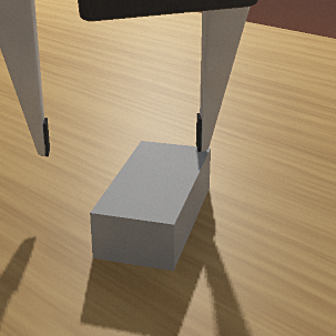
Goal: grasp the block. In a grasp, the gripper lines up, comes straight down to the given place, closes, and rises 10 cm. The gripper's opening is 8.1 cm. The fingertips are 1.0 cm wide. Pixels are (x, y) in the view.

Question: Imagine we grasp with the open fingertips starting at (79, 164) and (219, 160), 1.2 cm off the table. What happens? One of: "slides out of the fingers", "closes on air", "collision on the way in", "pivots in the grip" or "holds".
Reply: slides out of the fingers
